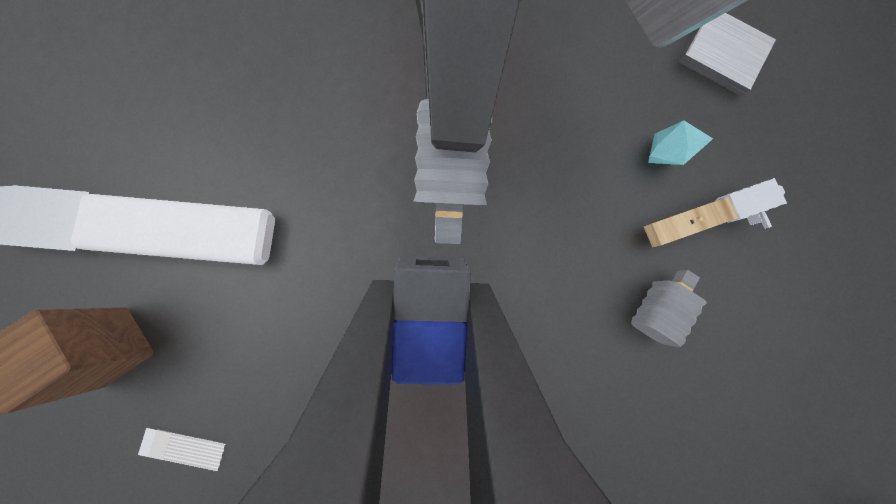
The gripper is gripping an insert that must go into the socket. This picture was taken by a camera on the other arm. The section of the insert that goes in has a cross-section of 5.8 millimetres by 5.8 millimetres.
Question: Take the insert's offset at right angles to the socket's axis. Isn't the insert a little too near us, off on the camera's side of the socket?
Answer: No
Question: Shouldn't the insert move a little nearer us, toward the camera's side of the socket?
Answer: Yes
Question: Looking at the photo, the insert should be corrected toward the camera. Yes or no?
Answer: Yes
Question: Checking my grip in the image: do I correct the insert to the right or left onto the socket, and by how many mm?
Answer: Left, 3.1 mm
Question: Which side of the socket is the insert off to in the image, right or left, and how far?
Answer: Right, 3.1 mm
